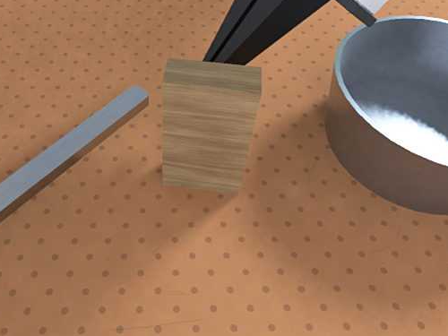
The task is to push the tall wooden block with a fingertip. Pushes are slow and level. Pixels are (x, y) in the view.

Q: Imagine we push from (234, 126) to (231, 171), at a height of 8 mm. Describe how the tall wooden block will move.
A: It slides, and turns clockwise by about 25° (seen from above).
